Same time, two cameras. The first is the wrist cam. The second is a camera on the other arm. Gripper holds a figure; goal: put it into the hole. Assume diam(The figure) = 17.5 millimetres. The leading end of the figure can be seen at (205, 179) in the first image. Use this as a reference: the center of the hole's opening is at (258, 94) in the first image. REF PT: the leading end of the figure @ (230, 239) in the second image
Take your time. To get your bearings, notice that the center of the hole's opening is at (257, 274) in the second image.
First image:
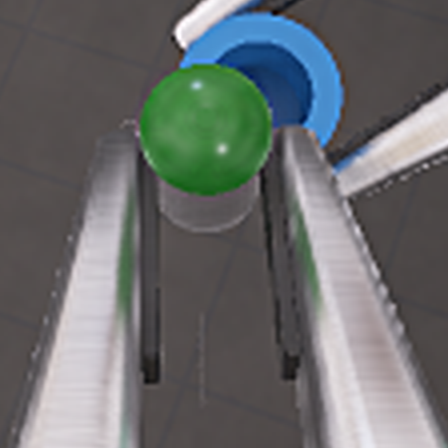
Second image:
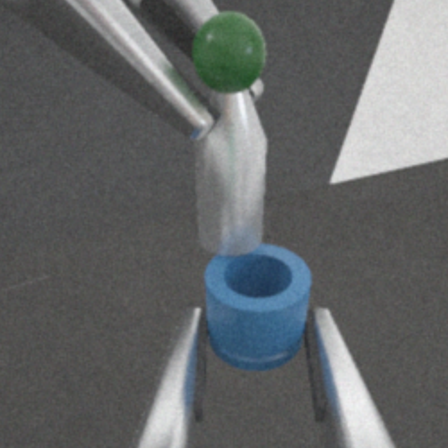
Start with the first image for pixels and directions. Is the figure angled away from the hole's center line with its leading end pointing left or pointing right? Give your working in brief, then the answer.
Leading end at (205, 179)
50 mm back along its center line: (206, 124)
If it were straight, that would be at (221, 114)
The difference has a component of 15.3 px left
At about 8.71 px/mm, that's 15.3 / 8.71 = 1.8 mm
Its rear end leans asin(1.8 / 50) = 2° that way, so its leading end points right
Answer: Right

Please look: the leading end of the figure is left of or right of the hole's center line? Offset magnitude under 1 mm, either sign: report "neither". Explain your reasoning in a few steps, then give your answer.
Leading end at (205, 179), hole at (258, 94)
Gap along the axis ≈ 0.5 mm
Pushed straight in, it lands at (205, 179)
Its miss has a component of 53.5 px left
Scale that way ≈ 6.14 px/mm
Offset = 53.5 / 6.14 = 8.7 mm
Answer: Left

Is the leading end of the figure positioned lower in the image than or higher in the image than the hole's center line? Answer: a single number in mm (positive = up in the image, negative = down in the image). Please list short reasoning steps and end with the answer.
Leading end at (205, 179), hole at (258, 94)
Gap along the axis ≈ 0.5 mm
Pushed straight in, it lands at (205, 179)
Its miss has a component of 85.6 px down in the image
Scale that way ≈ 6.04 px/mm
Offset = 85.6 / 6.04 = 14.2 mm
Answer: -14.2

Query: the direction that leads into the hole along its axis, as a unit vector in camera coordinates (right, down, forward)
[-0.02, 0.15, 0.99]

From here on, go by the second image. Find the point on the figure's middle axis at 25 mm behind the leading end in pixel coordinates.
(230, 152)

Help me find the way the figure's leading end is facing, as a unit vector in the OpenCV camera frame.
[0.00, 0.74, 0.67]

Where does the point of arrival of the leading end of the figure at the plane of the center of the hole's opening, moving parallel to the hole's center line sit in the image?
(230, 240)

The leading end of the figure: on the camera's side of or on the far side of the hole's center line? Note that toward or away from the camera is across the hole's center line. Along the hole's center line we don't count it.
Far side

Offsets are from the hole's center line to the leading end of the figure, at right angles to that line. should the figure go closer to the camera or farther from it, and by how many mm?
closer to the camera, 14.9 mm

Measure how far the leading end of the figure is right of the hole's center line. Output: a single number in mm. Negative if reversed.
-7.4
